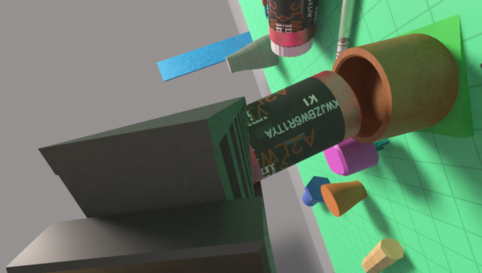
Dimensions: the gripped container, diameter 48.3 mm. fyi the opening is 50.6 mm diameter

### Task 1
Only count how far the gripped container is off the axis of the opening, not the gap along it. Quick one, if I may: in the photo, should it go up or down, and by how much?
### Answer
Up, 1 mm
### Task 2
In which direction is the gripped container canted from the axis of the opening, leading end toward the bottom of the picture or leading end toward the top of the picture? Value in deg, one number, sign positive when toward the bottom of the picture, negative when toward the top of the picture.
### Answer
-10
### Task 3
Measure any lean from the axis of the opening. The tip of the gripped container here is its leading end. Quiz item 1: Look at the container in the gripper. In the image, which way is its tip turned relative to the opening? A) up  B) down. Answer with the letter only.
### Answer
A
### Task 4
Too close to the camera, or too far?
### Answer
Too far.
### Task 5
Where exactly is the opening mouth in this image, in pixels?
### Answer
(354, 97)
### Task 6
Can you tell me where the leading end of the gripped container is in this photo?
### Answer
(337, 103)
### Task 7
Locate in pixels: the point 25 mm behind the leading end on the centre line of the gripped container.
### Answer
(304, 119)
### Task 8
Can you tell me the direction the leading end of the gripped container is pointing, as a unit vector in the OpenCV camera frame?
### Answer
[0.91, -0.41, 0.05]
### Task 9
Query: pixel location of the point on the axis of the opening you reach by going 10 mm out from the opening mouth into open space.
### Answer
(339, 101)
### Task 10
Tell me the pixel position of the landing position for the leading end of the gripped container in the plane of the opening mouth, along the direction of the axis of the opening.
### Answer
(349, 100)
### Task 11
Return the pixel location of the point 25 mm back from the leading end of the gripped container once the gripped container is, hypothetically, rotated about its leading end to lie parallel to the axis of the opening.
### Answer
(302, 112)
